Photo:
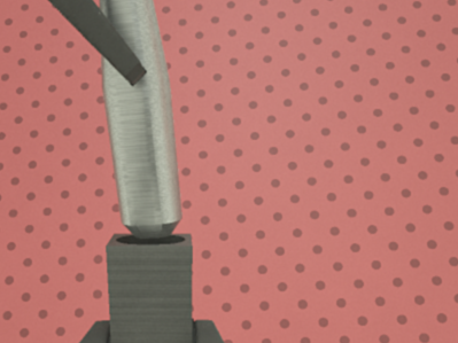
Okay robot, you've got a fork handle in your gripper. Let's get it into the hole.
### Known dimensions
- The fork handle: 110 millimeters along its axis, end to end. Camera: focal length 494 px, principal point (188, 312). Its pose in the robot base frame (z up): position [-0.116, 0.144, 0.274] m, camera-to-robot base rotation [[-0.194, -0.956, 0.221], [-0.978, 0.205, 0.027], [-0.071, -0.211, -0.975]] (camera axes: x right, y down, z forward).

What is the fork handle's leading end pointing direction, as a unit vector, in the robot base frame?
[-0.81, 0.11, -0.58]

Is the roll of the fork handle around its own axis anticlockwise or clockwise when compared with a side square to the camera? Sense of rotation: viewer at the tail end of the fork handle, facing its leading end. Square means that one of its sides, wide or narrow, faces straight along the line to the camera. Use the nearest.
Clockwise

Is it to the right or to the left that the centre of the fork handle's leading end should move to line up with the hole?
Left

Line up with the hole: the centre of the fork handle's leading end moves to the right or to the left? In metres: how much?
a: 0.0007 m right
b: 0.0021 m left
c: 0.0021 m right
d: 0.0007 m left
d

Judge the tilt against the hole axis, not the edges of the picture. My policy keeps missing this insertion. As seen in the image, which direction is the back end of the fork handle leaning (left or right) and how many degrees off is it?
Left, 5.3 degrees

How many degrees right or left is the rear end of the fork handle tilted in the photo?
5.3° left.

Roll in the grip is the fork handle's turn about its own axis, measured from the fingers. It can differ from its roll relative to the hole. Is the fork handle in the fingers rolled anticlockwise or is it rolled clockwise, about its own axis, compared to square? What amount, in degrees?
12.5 degrees clockwise

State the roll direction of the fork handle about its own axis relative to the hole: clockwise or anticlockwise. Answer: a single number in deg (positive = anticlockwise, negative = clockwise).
-12.4

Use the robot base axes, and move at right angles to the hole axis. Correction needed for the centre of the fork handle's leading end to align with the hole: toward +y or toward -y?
+y

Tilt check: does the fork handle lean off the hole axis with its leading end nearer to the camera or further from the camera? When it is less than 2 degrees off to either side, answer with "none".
Further

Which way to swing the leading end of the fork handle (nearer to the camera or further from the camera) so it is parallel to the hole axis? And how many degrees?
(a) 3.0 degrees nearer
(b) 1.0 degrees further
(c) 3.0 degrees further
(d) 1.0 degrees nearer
a

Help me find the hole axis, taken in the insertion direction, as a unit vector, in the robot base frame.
[-0.83, 0.20, -0.52]

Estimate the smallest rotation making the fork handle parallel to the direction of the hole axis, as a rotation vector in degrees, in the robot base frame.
[3, 3, -4]
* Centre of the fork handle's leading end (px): (153, 234)
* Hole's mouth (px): (150, 239)
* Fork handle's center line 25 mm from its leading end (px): (141, 133)
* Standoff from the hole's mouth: 0.0012 m
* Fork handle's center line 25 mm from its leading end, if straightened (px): (151, 133)
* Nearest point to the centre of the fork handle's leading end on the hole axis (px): (150, 234)
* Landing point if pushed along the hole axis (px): (153, 239)
